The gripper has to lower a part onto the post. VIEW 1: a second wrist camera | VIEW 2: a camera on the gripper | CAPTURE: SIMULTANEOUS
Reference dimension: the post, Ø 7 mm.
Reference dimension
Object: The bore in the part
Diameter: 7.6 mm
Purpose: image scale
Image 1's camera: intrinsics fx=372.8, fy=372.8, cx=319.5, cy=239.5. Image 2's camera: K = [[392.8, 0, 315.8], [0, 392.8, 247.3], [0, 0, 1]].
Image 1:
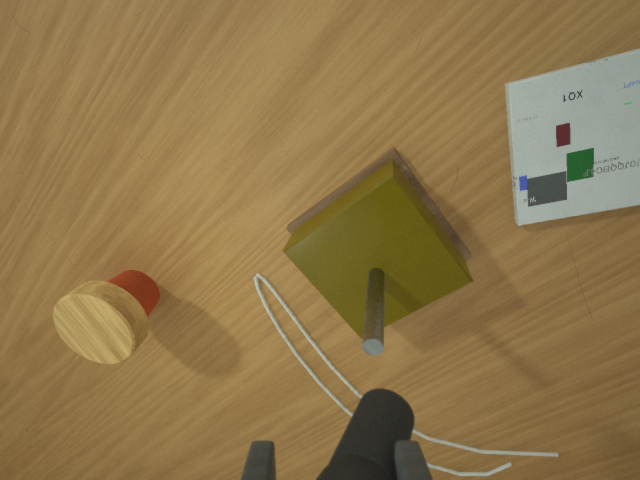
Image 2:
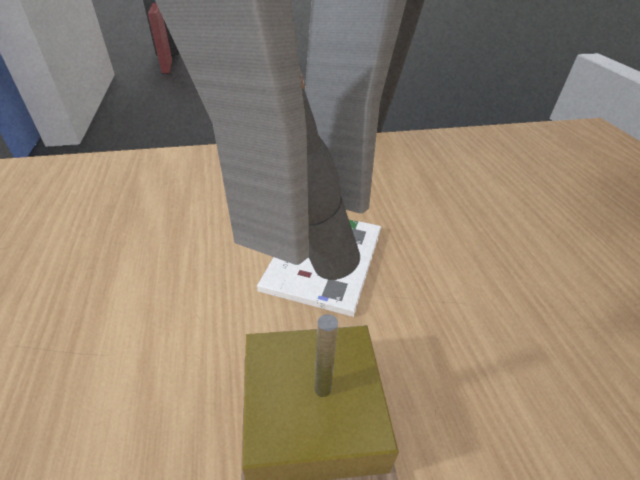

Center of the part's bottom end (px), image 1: (386,413)
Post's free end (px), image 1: (373,347)
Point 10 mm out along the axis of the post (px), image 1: (371,370)
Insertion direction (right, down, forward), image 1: [0.16, -0.43, 0.89]
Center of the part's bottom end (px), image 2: (336,261)
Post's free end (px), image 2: (327,322)
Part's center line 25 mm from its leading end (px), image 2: (312,200)
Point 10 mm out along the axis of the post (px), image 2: (329,303)
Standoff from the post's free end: 25.5 mm
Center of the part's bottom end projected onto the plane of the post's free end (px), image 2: (332,313)
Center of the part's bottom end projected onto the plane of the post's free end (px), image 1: (386,347)
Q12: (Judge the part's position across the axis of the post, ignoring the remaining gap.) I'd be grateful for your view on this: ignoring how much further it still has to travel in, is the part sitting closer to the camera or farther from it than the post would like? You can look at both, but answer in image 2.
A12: farther
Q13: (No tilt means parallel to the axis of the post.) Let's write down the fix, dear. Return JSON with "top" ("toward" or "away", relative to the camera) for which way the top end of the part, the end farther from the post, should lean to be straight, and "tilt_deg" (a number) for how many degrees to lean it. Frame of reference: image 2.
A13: {"top": "away", "tilt_deg": 7}
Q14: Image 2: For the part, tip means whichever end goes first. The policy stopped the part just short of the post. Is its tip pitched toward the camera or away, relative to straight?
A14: Its tip is pitched away from the camera.
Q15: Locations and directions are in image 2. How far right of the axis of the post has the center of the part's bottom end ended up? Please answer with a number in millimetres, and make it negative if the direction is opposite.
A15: 1.4
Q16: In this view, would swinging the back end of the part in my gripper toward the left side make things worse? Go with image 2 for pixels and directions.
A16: Yes
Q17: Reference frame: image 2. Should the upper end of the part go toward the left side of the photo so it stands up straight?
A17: No
